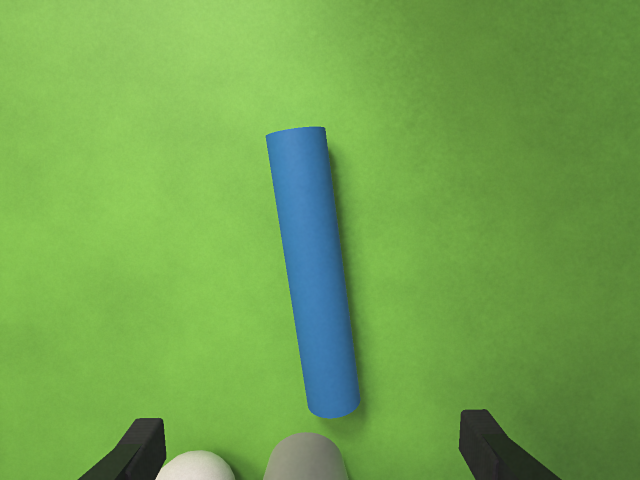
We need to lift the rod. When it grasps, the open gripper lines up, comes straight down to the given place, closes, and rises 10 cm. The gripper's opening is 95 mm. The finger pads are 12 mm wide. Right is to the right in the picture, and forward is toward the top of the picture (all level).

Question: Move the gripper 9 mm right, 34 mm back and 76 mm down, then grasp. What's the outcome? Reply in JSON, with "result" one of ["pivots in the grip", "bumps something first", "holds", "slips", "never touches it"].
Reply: {"result": "holds"}
